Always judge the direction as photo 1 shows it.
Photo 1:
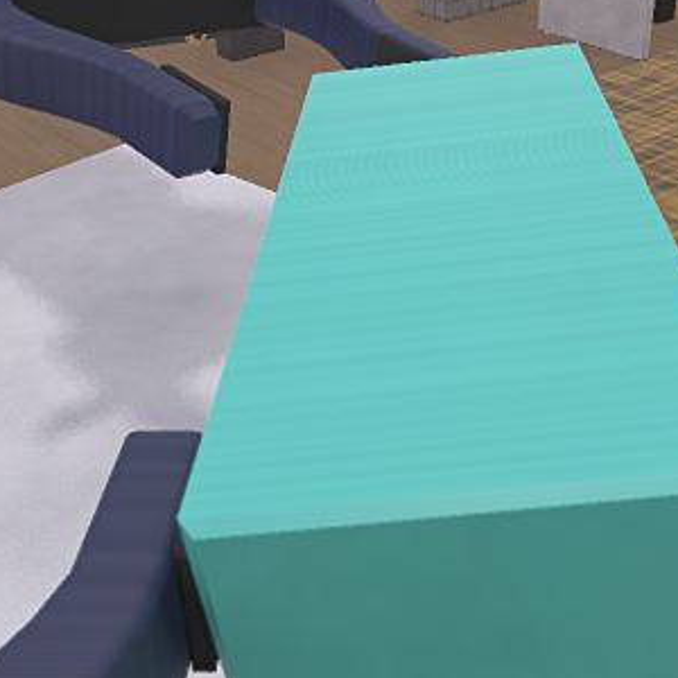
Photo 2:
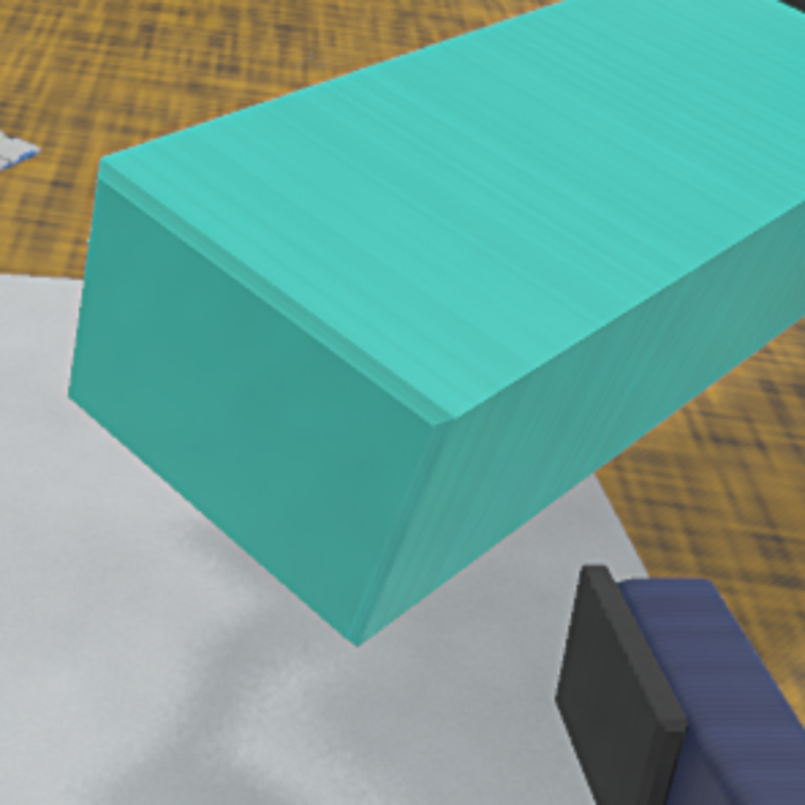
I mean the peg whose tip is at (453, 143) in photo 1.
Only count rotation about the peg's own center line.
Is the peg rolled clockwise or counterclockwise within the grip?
Counterclockwise
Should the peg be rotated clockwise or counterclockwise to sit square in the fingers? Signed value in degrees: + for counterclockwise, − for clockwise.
-7
